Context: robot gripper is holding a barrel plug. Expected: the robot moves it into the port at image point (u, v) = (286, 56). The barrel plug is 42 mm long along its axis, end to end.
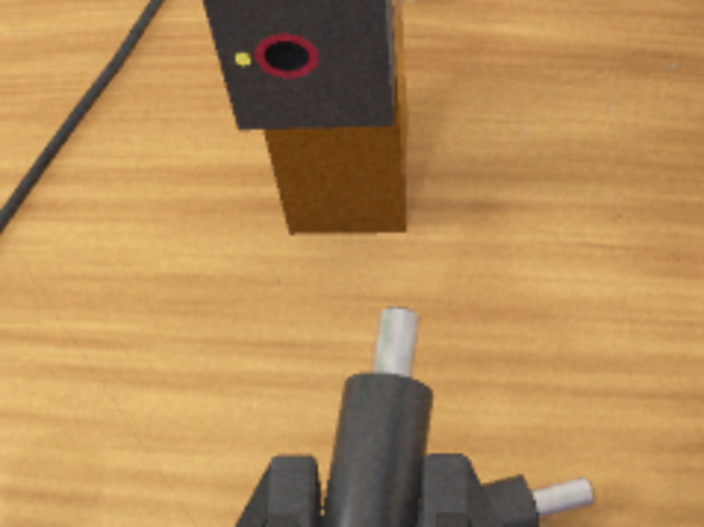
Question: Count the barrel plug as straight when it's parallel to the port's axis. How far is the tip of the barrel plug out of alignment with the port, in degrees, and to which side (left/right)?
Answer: 7 degrees, right

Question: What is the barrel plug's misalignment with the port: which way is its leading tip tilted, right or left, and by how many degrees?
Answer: Right, 7 degrees

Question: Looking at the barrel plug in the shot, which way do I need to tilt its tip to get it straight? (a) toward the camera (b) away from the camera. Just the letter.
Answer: b

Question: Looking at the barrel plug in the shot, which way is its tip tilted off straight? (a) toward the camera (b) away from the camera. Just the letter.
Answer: a

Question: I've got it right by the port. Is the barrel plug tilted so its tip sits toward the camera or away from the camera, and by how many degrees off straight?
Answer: Tip toward the camera, 2°

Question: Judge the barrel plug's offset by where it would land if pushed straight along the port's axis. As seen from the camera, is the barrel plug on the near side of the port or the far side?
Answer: far

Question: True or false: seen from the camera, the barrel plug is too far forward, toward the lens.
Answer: False

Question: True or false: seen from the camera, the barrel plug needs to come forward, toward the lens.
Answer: True

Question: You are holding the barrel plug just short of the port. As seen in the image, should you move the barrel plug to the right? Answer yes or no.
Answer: No
